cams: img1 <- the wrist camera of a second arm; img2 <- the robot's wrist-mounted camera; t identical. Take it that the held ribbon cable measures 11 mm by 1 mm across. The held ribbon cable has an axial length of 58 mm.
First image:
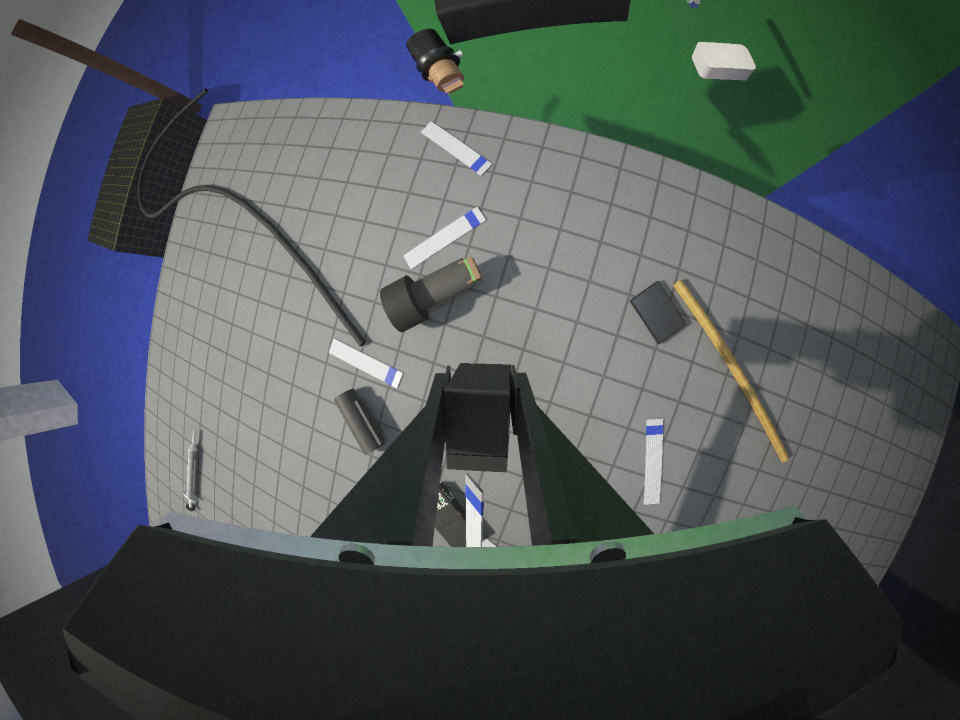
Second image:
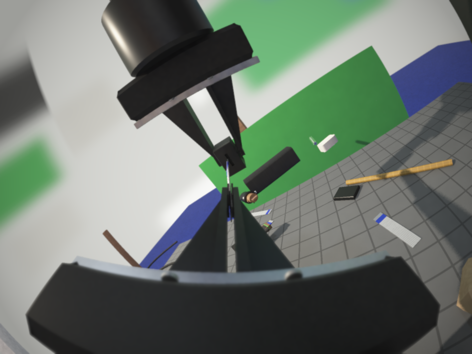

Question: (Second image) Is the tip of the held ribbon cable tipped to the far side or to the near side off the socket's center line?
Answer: near side
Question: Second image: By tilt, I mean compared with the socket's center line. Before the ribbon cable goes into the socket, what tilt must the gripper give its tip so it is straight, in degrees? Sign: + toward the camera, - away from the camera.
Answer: -6.4°
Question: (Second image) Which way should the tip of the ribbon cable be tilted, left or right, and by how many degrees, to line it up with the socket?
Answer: Right, 2.5 degrees
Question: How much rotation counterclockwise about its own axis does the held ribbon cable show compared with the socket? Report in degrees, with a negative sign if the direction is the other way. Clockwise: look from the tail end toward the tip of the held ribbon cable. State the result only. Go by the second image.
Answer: -34.1
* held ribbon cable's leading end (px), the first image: (474, 482)
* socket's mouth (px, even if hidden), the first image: (481, 449)
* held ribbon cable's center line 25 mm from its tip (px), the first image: (473, 535)
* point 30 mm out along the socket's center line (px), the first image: (480, 526)
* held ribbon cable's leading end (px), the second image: (227, 165)
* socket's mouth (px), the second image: (229, 160)
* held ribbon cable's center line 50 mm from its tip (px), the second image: (230, 205)
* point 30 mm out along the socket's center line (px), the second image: (230, 174)
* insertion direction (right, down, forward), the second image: [-0.04, -0.41, 0.91]
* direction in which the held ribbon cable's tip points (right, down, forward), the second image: [-0.08, -0.51, 0.86]
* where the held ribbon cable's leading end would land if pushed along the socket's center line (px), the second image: (227, 160)
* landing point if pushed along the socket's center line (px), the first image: (474, 450)
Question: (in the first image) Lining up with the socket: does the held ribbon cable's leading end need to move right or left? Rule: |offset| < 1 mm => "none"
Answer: right
